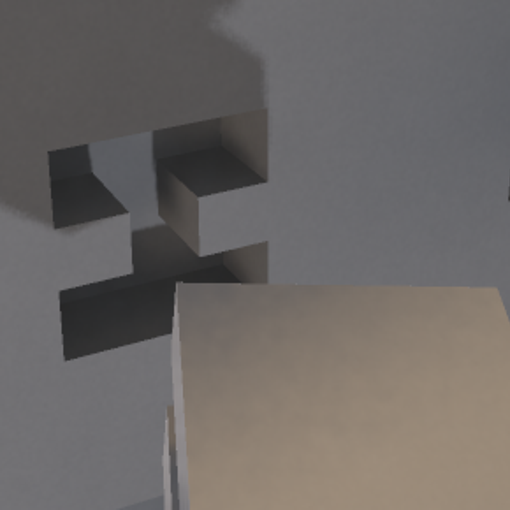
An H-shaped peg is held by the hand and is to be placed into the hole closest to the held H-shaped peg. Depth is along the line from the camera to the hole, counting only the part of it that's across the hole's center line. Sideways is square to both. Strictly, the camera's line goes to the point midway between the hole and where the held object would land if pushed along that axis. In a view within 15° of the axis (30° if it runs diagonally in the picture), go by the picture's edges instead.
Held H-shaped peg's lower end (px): (314, 381)
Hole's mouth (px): (165, 235)
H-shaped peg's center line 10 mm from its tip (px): (332, 481)
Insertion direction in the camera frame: [-0.33, -0.31, 0.89]
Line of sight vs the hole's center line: 36°
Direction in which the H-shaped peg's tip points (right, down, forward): [0.03, -0.63, 0.78]
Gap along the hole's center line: 30.7 mm
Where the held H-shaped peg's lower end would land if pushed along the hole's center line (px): (174, 236)
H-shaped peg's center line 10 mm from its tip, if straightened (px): (379, 448)
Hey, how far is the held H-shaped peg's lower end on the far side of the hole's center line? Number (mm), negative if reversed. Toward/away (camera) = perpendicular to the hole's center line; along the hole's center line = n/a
1.0
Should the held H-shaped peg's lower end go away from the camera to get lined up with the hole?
No
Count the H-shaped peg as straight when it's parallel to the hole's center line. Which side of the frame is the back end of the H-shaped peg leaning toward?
Left
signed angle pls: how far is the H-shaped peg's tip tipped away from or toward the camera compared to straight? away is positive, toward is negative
-3°
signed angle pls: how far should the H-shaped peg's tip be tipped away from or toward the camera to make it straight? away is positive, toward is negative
+3°
